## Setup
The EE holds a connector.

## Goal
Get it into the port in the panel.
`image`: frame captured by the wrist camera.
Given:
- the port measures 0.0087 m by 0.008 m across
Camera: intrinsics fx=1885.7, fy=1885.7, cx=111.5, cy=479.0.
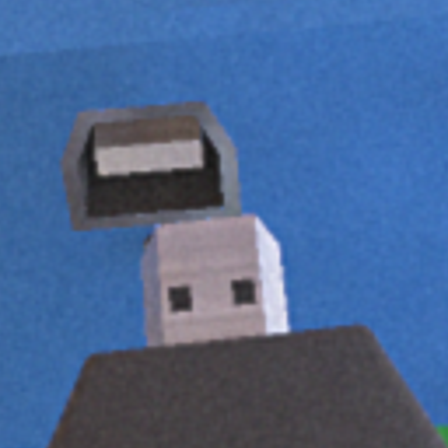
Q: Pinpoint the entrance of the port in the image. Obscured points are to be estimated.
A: (149, 166)
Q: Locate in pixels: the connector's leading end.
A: (210, 257)
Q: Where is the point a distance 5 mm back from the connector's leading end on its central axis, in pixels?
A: (216, 325)
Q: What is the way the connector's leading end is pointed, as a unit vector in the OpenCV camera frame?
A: [-0.04, -0.84, 0.54]
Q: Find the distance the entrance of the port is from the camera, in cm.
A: 11.7 cm
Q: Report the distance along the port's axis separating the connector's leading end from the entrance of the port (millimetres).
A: 8.0 mm
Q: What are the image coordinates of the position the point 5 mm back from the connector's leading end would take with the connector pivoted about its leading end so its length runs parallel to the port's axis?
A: (213, 322)
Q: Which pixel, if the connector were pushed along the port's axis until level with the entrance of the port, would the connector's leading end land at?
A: (205, 161)
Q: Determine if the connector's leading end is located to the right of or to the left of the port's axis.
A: right
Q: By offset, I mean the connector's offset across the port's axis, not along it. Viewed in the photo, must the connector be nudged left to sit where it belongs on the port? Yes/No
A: Yes
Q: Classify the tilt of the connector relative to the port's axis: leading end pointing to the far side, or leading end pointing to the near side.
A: near side
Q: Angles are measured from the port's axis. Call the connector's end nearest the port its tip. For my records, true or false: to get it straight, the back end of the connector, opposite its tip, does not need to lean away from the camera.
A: True
